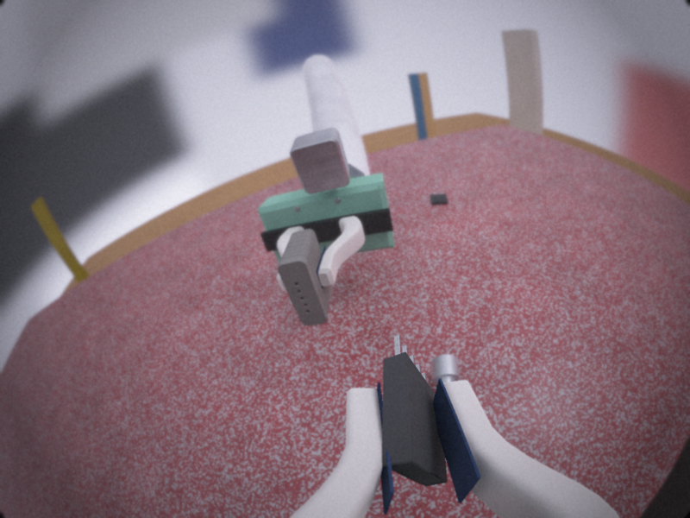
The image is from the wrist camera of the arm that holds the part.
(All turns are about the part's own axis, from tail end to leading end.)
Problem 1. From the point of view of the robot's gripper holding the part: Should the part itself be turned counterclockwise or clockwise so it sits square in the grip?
clockwise
